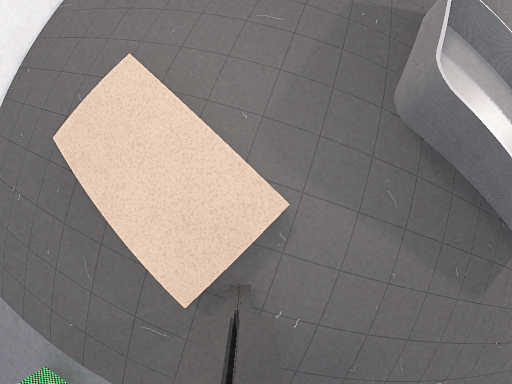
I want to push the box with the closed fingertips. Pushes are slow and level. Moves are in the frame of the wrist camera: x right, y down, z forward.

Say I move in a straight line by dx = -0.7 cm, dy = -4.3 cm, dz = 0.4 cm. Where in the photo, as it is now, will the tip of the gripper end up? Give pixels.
(228, 227)

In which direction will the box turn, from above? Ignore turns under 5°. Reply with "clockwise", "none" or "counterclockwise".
counterclockwise

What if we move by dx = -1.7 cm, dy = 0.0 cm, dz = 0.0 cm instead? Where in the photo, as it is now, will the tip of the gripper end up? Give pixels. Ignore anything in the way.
(213, 295)

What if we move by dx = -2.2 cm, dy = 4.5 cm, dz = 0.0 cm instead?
(210, 352)

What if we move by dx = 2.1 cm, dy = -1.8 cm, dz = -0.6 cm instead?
(275, 273)
